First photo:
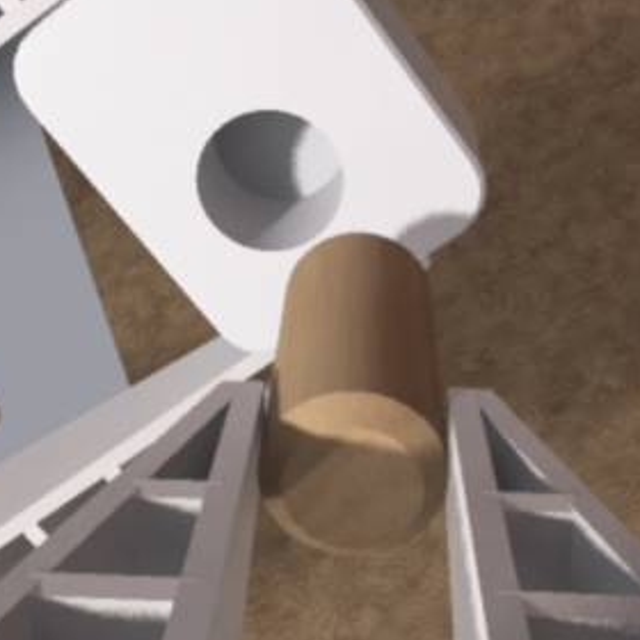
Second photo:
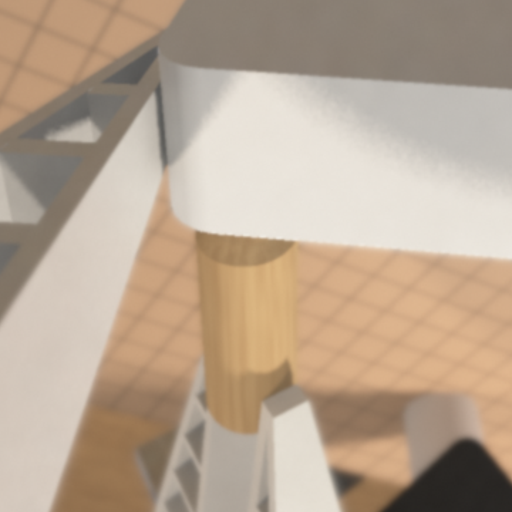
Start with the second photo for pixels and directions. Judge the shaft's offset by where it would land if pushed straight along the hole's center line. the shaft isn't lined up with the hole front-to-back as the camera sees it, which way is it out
back, away from the camera
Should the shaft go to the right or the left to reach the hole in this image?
The right
